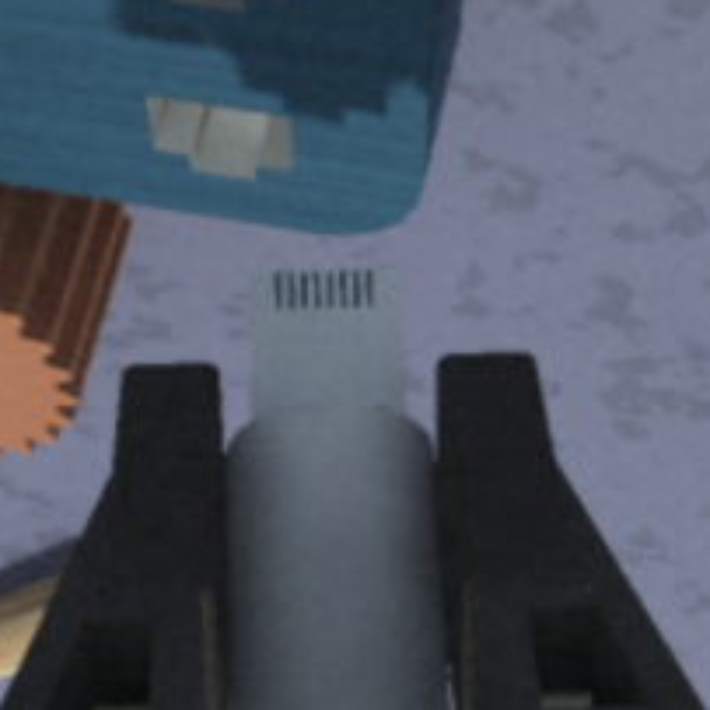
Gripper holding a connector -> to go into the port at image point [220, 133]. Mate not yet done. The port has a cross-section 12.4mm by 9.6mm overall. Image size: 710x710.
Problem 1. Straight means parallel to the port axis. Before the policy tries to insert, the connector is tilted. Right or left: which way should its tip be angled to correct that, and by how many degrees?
Right, 12.9 degrees

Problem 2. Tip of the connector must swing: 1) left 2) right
2

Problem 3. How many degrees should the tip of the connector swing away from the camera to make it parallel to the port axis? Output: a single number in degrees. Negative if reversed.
-6.2

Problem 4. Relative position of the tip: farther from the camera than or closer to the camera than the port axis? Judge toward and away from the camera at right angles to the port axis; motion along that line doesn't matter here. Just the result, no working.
closer

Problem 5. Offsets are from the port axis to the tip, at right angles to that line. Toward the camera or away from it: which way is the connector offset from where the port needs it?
Toward
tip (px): [323, 292]
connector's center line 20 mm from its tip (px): [331, 510]
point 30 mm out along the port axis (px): [132, 436]
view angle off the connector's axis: 53.3 degrees
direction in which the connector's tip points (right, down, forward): [-0.01, -0.86, 0.50]
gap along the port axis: 16.9 mm
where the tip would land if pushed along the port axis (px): [366, 121]
